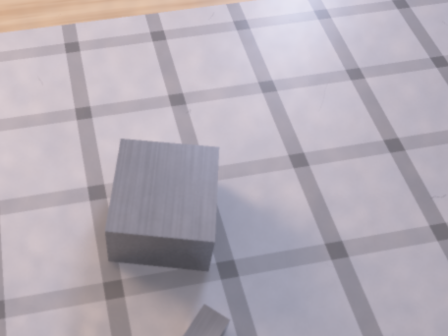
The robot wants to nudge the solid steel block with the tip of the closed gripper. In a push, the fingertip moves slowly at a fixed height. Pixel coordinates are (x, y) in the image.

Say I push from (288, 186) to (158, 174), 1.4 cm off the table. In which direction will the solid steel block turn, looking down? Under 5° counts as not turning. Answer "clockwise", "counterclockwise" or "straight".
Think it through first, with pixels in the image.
In the image, it goes mostly left.
The center of mass is at (164, 204). Projected to the push's height, it's at (164, 199).
The push's line passes above the center of mass.
Pushing left, above the center of mass, turns it counterclockwise.
Answer: counterclockwise
